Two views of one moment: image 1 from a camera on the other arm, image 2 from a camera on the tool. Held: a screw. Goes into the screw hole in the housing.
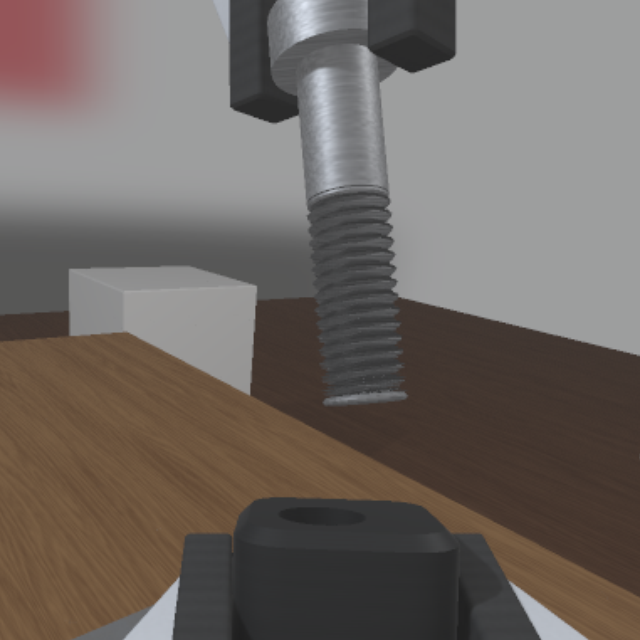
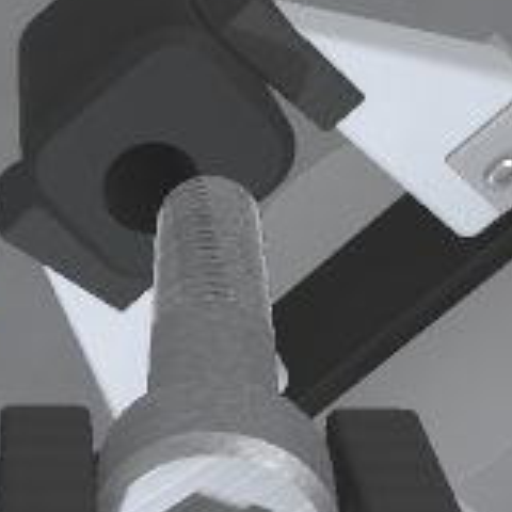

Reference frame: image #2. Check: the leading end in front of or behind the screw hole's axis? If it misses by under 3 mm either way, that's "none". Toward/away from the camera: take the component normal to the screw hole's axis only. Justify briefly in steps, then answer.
Image #2: leading end at (209, 221), screw hole at (152, 188)
Image #1: leading end at (365, 402), screw hole at (321, 515)
Let g be the gap along the axis, d the offset away from image #2's camera, and s the offset to the right in image #2
s ≈ 5.4 mm
In image #2 it looks 5.2 mm out along the axis: 0.41 g + 0.91 d - 0.04 s = 5.2
In image #1 it looks 15.8 mm out along the axis: 0.98 g - 0.19 d - 0.07 s = 15.8
Solving: g = 16.2 mm, d = -1.4 mm
Final answer: none
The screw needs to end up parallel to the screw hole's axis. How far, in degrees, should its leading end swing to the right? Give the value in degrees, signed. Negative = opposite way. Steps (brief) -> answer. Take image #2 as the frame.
Leading end at (209, 221)
50 mm back along its center line: (214, 489)
If it were straight, that would be at (301, 488)
The difference has a component of 83.6 px to the left
At about 12.76 px/mm, that's 83.6 / 12.76 = 6.6 mm
Its tail end leans asin(6.6 / 50) = 8° that way, so its leading end points to the right
Final answer: -8
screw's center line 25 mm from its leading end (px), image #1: (349, 226)
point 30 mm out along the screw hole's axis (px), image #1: (327, 303)
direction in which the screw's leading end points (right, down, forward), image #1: [0.08, 1.00, -0.06]
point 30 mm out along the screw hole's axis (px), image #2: (181, 302)
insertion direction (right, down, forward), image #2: [-0.01, -0.38, 0.92]
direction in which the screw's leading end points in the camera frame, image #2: [0.13, -0.39, 0.91]
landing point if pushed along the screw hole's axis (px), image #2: (191, 166)
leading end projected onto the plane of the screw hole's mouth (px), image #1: (361, 518)
